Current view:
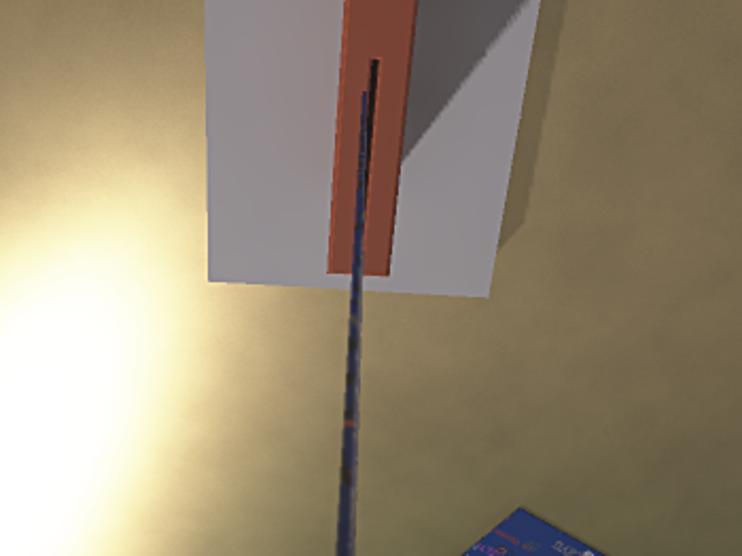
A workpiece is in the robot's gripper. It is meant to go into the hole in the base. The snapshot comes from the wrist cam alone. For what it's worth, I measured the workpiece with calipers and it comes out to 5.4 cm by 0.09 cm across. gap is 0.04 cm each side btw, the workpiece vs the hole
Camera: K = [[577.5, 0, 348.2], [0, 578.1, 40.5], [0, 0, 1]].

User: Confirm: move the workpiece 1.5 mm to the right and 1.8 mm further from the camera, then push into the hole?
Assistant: No. Swing the workpiece's rear end 2° to the right, pivoting on its tip. Turn it 3° clockwise, as seen from its rear end. Then make that move, and slide it straight in.
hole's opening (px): (367, 161)
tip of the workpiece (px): (362, 205)
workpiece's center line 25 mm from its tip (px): (359, 288)
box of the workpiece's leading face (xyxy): [358, 97, 366, 301]
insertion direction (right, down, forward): [0.01, -0.32, 0.95]
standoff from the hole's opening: 21.8 mm
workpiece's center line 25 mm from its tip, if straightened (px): (364, 288)
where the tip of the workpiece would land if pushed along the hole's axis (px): (360, 155)
